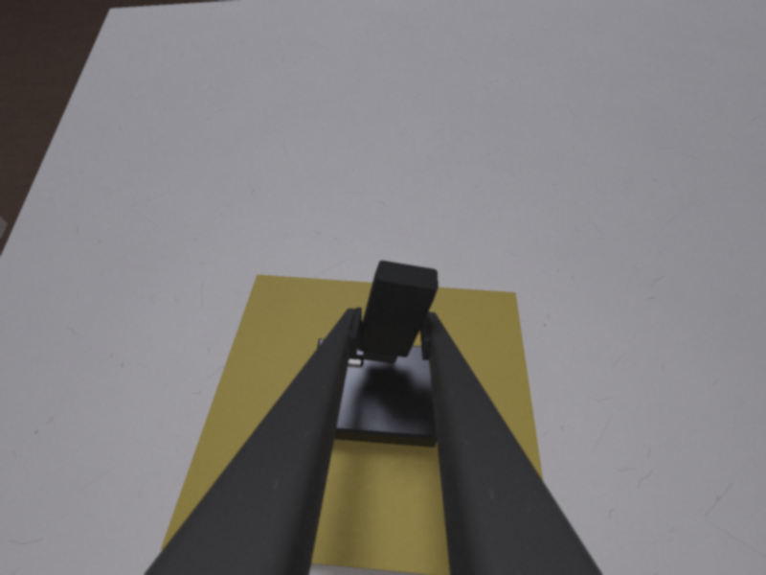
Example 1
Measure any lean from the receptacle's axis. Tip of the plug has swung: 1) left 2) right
1
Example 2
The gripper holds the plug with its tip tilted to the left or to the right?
The tip is tilted to the left.
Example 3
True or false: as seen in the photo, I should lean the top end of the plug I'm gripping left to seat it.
True
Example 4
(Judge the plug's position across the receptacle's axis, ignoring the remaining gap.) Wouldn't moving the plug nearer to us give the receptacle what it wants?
No
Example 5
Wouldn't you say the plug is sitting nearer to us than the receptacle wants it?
Yes
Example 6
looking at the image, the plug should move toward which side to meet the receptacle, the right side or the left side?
the left side
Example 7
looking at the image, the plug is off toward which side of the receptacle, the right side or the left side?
the right side
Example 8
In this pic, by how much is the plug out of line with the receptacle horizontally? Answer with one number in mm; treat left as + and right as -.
-13.1 mm
